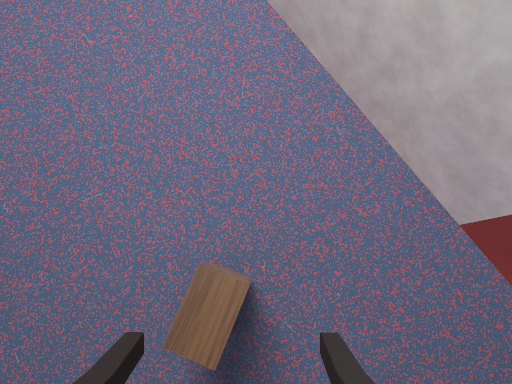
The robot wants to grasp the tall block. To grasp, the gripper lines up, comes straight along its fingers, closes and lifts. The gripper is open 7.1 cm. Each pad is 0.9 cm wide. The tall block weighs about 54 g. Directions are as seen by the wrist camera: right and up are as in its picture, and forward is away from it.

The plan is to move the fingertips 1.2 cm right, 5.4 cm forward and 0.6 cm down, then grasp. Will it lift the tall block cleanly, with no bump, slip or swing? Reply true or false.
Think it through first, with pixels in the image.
Open fingertips: (196, 310) and (322, 310)
Their height above the table: 5.0 cm
Way in: a finger hits the tall block at (169, 349).
Answer: false

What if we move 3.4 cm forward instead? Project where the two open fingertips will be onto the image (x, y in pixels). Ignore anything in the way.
(166, 312) and (307, 312)
